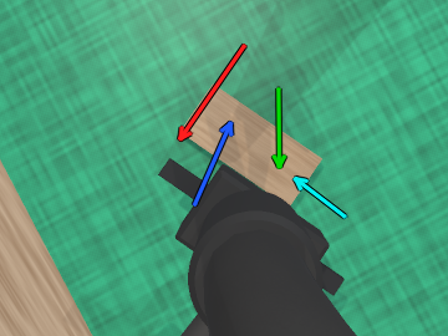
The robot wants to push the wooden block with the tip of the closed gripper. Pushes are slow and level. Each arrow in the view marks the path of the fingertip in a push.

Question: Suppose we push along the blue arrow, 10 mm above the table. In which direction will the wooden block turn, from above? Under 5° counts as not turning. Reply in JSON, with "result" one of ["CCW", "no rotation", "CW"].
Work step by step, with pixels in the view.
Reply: The push goes from [194, 204] to [230, 123].
In the view, it goes mostly up.
The center of mass is at [250, 144].
The push's line passes left of the center of mass.
Pushing up, left of the center of mass, turns it clockwise.
Answer: {"result": "CW"}
